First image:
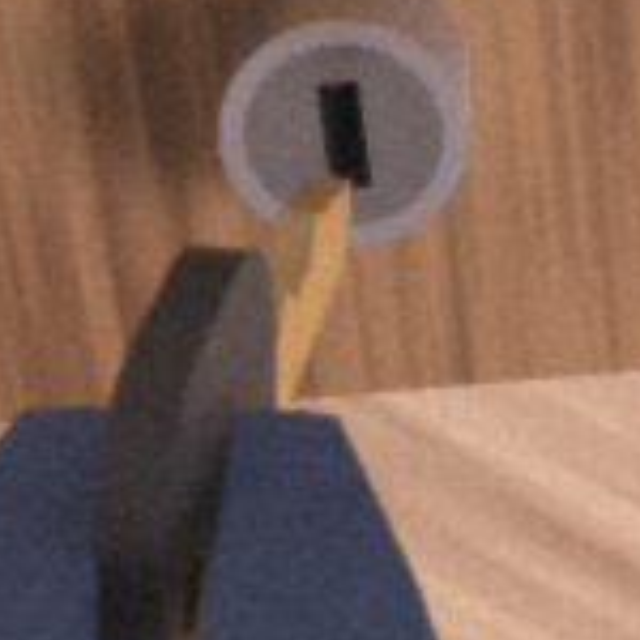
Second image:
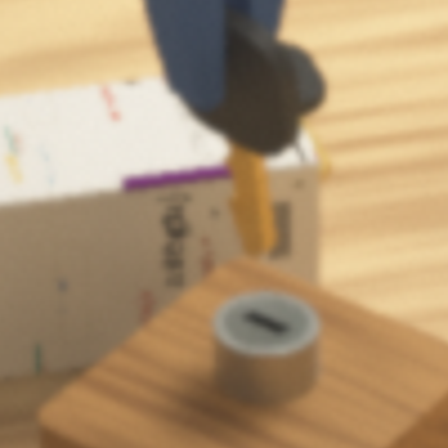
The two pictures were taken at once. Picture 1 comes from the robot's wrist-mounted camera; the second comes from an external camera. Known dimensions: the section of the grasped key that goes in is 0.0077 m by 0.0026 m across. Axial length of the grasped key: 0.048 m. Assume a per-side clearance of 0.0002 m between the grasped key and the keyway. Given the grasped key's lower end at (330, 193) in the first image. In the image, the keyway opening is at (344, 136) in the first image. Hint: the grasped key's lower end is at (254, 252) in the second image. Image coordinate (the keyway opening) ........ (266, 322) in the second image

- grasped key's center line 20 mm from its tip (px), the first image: (261, 353)
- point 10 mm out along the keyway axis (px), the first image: (337, 201)
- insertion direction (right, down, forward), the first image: [0.02, -0.45, 0.89]
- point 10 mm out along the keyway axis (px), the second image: (265, 271)
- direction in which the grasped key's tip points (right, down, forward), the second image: [0.16, 0.82, 0.55]
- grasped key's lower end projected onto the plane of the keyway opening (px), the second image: (255, 318)
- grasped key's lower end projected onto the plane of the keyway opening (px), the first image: (339, 108)
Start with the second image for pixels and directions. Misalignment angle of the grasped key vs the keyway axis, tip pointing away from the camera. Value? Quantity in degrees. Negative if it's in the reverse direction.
7
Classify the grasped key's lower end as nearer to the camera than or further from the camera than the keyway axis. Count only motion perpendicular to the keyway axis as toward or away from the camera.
further
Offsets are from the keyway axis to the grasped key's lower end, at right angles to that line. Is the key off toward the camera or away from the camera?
away from the camera
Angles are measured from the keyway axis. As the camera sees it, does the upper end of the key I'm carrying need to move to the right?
Yes
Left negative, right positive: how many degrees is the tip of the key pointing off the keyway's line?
5°
